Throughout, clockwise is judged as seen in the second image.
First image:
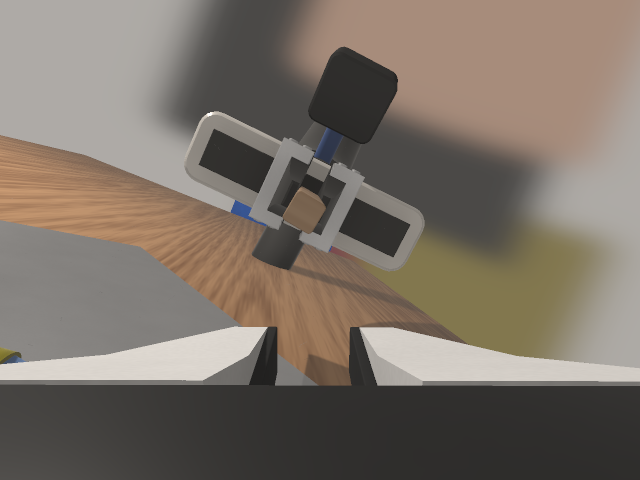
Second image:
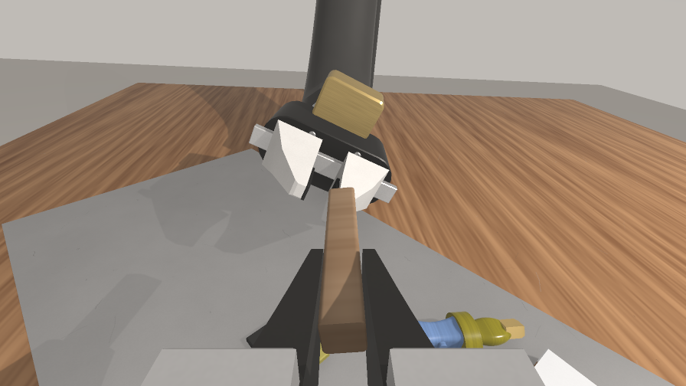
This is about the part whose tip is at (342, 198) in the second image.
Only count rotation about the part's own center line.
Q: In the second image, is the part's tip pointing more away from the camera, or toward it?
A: Away

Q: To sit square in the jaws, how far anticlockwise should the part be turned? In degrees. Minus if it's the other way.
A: -5

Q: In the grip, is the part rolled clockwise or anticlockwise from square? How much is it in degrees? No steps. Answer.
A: 5° anticlockwise
